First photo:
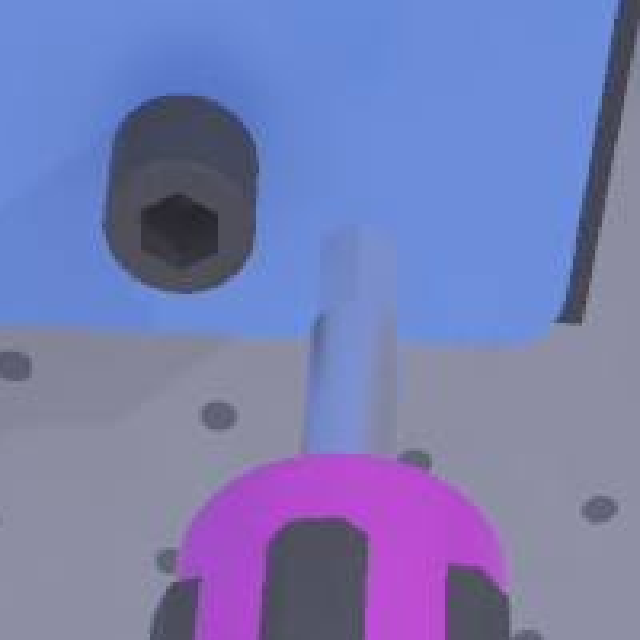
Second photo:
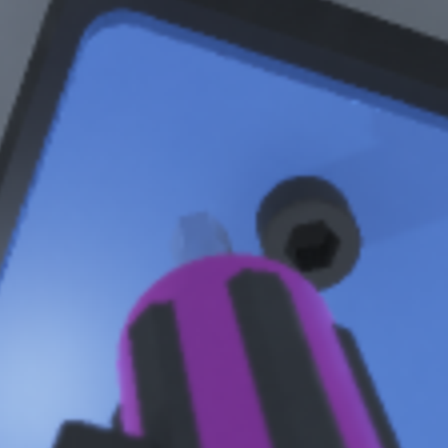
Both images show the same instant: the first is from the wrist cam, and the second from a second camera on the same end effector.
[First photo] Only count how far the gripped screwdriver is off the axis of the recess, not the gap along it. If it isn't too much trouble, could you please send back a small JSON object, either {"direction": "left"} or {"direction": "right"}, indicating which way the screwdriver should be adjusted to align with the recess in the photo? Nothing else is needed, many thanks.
{"direction": "left"}
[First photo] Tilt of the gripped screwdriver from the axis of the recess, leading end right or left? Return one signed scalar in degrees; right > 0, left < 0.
2
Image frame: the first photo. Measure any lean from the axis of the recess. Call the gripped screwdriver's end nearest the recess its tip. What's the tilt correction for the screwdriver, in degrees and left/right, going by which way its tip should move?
2° left
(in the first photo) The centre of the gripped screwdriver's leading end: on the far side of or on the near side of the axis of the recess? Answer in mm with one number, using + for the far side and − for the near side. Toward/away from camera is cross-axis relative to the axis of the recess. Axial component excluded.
-2
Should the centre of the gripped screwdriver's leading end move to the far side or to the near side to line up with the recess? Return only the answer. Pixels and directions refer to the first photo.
far side
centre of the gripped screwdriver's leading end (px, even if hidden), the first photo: (360, 255)
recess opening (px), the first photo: (179, 232)
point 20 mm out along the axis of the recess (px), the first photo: (164, 403)
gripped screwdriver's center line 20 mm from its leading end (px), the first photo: (350, 432)
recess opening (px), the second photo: (312, 246)
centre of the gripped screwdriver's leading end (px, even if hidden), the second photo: (197, 235)
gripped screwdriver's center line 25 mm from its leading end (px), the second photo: (219, 319)
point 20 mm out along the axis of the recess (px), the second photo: (333, 309)
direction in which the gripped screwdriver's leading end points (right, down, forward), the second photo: [-0.13, -0.29, 0.95]
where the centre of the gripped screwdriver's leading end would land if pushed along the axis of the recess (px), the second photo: (195, 223)
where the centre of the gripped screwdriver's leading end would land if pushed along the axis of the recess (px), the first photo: (360, 221)
